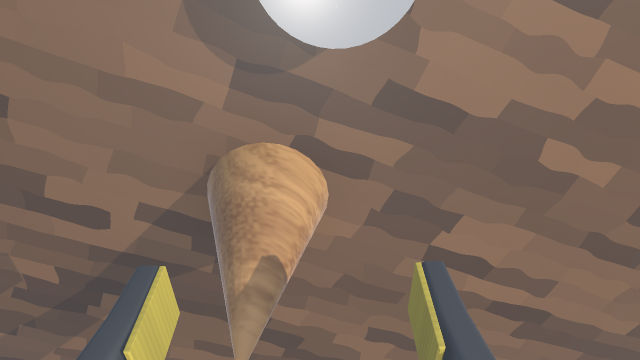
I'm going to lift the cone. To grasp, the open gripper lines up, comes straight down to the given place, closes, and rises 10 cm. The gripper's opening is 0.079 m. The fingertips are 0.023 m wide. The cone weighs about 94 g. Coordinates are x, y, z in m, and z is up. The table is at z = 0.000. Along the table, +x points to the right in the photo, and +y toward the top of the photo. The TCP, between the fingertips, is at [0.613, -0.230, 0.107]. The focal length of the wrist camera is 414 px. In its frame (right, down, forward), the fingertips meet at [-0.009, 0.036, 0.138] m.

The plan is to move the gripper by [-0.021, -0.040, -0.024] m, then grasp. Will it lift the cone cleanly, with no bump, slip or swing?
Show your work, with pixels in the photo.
Open fingertips: [158, 309] and [340, 306]
Their height above the table: 0.082 m
Way in: clear.
The fingers overlap it by 0.026 m from their tips.
Width at the pads: 0.020 m
Once gripped, the pads press on it about 15° from head-on.
Weight: about 94 g
Center of mass: [262, 227], 0.000 m horizontally from the middle of where it's gripped
The pads can hold that.
Answer: Yes.

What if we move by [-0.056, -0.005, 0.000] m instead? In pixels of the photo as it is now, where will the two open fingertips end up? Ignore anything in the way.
[9, 300] and [242, 297]

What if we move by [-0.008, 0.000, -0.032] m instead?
[176, 228] and [376, 224]

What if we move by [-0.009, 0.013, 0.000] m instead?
[135, 261] and [386, 257]

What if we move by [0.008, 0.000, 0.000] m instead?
[198, 289] and [436, 286]
